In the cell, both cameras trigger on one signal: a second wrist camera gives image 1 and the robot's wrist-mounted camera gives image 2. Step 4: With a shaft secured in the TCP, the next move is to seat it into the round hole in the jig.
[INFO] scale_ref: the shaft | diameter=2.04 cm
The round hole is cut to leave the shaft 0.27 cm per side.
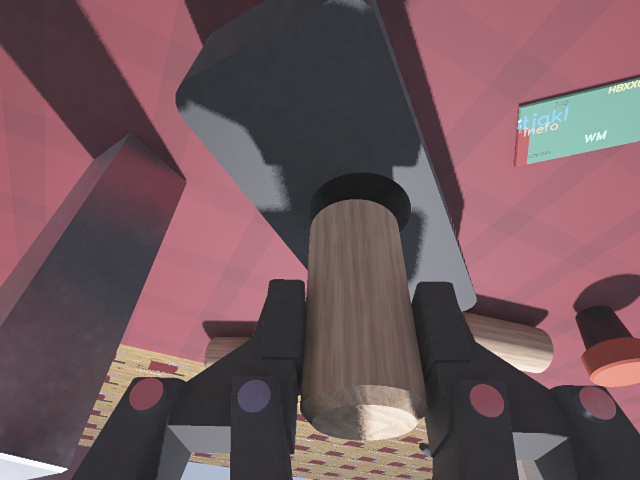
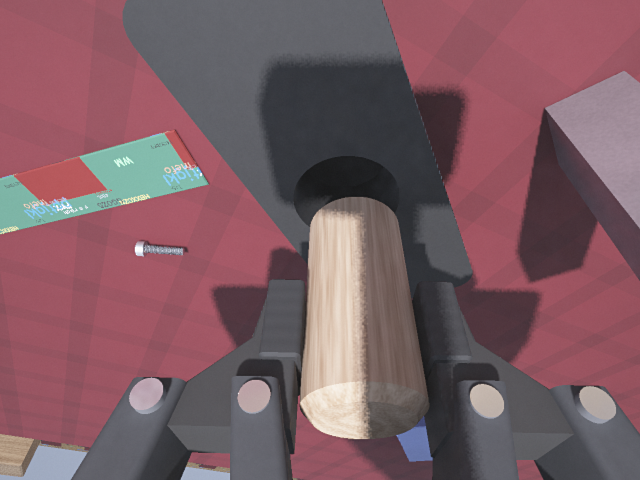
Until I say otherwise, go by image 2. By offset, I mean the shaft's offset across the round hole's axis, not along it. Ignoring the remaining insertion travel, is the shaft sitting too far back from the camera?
Yes.
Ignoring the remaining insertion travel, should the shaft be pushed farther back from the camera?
No.
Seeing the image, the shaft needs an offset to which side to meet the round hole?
The left
